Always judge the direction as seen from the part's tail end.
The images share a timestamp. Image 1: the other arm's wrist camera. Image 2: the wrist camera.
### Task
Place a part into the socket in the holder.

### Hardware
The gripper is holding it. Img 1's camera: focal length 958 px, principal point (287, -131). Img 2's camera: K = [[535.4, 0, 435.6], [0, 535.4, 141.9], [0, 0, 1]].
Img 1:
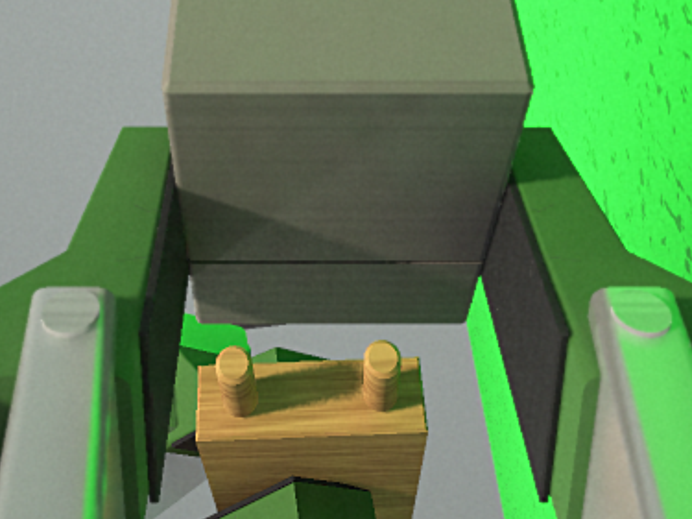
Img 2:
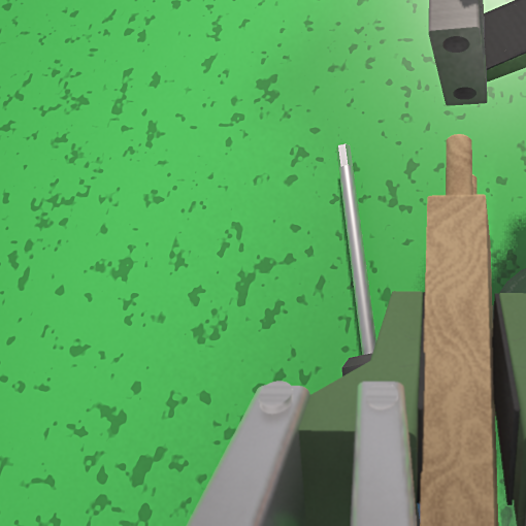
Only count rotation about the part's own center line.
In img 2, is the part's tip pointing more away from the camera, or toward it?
Away
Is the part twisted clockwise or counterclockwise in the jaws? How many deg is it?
Counterclockwise, 7.1 degrees
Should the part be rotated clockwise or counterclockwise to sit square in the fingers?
Clockwise
